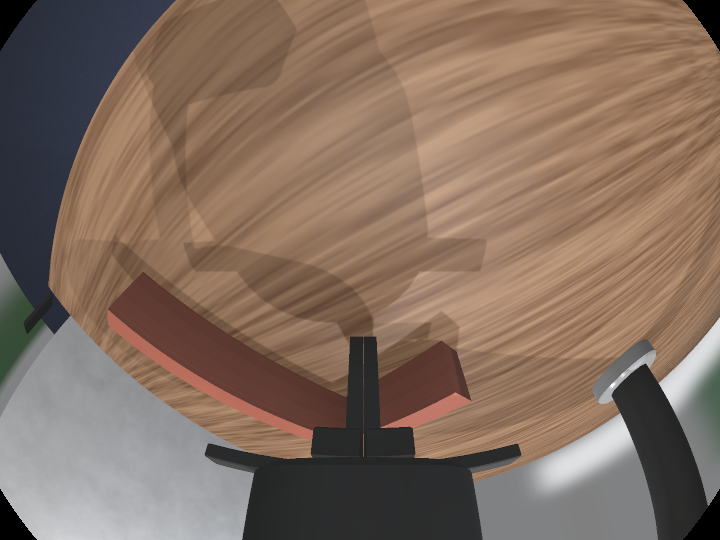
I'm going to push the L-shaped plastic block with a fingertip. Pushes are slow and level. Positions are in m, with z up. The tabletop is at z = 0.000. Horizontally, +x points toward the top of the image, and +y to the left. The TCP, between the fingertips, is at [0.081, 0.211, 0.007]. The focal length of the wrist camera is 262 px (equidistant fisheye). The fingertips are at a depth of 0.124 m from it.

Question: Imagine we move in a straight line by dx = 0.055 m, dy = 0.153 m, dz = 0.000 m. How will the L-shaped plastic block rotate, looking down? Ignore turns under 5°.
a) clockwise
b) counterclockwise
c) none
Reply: c

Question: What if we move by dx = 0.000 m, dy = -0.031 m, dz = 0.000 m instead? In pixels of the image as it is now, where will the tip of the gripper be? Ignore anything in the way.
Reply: [426, 347]

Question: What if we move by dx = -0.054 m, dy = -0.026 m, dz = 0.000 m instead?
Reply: [403, 400]

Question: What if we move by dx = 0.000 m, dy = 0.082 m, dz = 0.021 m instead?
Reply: [198, 369]
